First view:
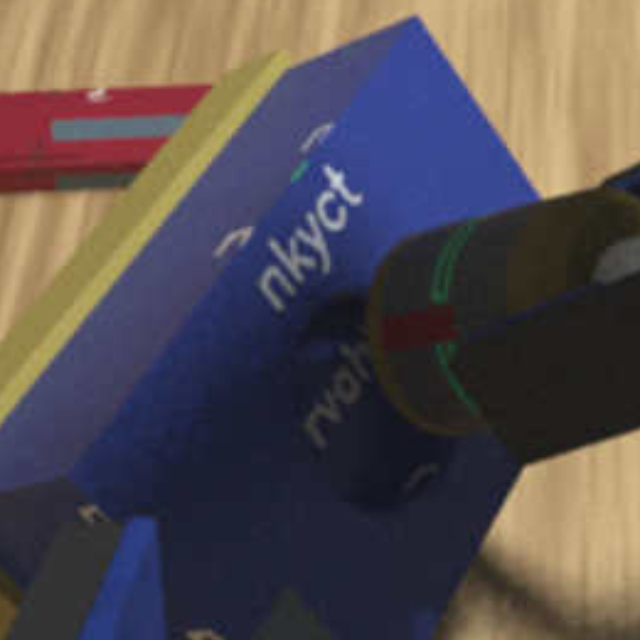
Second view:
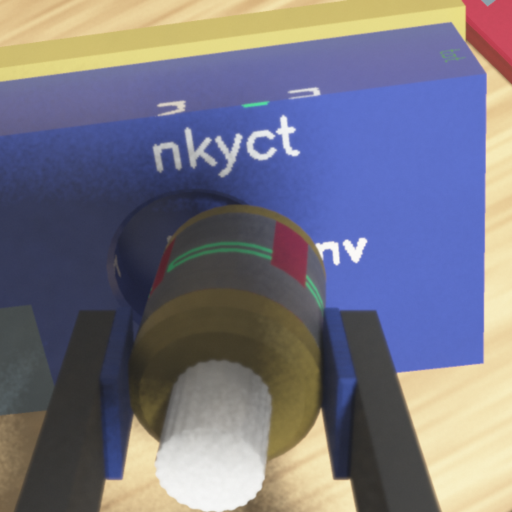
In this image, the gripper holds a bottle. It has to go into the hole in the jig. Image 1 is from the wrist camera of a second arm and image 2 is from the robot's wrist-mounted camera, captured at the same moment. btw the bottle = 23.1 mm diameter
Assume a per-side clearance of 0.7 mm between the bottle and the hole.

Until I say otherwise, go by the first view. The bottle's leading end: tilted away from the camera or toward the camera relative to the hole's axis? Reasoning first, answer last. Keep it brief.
If it were straight, the bottle would be seen about 48° from end-on
It's seen about 42° from end-on
Its back end leans 48 - 42 = 6° toward the camera, so its leading end points away from the camera
Final answer: Away
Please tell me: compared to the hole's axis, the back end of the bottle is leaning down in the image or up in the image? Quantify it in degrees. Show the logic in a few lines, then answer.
Leading end at (433, 335)
10 mm back along its center line: (495, 323)
If it were straight, that would be at (500, 319)
The difference has a component of 3.8 px down in the image
At about 9.31 px/mm, that's 3.8 / 9.31 = 0.4 mm
Its back end leans asin(0.4 / 10) = 2° that way, so its leading end points up in the image
Final answer: Down, 2 degrees
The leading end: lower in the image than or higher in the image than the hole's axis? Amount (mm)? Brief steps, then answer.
Leading end at (433, 335), hole at (378, 401)
Gap along the axis ≈ 6.1 mm
Pushed straight in, it lands at (395, 344)
Its miss has a component of 51.2 px up in the image
Scale that way ≈ 8.83 px/mm
Offset = 51.2 / 8.83 = 5.8 mm
Final answer: Higher, 5.8 mm
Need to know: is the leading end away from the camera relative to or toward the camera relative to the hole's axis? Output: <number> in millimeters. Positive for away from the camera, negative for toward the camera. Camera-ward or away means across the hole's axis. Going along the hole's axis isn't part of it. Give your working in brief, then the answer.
The first view: leading end at (433, 335), hole at (378, 401)
The second view: leading end at (243, 273), hole at (196, 270)
Let g be the gap along the axis, d the offset away from the first view's camera, and s the offset downward in the first view
s ≈ -5.8 mm
In the first view it looks 7.6 mm out along the axis: 0.71 g + 0.7 d + 0.01 s = 7.6
In the second view it looks 6.7 mm across the axis (right is positive): 0.92 d - 0.39 s = 6.7
Solving: g = 6.0 mm, d = 4.8 mm
Final answer: 4.8
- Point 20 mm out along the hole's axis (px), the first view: (511, 372)
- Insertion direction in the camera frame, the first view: [-0.73, 0.09, 0.68]
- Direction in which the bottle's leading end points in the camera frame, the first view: [-0.68, 0.03, 0.73]
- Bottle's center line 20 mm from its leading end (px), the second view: (229, 353)
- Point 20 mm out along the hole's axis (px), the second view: (192, 346)
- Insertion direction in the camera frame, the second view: [0.00, -0.54, 0.84]
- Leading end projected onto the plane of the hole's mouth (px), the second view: (243, 251)
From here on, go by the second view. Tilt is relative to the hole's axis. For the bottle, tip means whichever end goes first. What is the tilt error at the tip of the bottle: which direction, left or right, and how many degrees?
Right, 6°
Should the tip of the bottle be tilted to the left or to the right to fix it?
The tip should be tilted to the left.
